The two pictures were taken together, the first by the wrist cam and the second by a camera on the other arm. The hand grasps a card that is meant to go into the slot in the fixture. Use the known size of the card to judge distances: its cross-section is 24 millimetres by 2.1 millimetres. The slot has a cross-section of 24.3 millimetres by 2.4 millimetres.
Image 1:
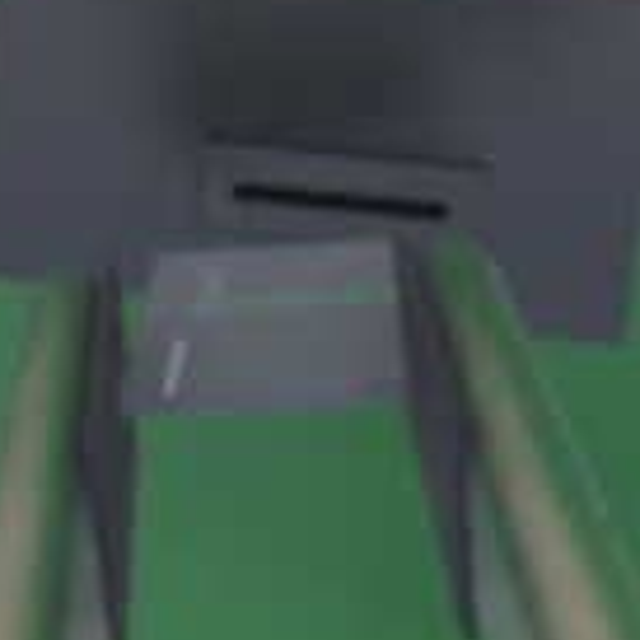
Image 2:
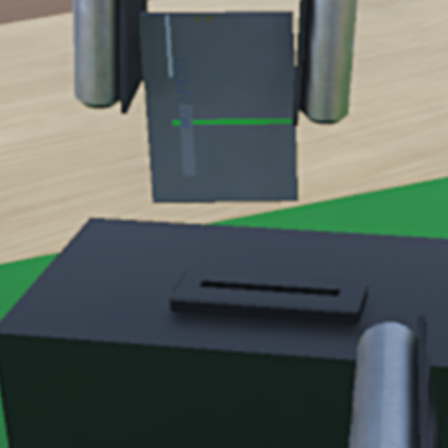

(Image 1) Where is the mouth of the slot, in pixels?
[339, 201]

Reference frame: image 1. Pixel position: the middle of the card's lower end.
[275, 256]

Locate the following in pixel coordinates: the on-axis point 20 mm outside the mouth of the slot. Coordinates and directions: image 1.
[339, 277]

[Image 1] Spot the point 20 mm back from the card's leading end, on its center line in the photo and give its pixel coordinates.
[267, 338]

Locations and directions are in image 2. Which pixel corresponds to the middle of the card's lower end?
[226, 200]

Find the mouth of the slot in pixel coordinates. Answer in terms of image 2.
[269, 288]

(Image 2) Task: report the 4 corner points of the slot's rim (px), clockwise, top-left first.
[202, 280], [340, 289], [338, 296], [198, 287]

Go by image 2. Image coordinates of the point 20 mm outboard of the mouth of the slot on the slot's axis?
[264, 181]

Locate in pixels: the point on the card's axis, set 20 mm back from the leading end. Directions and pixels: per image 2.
[220, 85]

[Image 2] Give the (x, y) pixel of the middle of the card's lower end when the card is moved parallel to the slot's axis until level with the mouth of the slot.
[231, 286]

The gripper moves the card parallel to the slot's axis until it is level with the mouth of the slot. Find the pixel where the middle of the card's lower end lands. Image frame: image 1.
[280, 197]

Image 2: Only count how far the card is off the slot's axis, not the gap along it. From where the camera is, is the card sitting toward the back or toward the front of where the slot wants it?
back

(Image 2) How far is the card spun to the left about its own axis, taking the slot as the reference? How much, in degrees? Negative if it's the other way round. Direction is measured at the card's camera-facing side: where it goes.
-10

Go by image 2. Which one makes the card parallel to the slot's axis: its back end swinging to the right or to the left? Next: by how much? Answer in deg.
1° left

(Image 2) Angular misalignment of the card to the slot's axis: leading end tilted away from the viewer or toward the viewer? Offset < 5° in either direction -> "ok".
ok
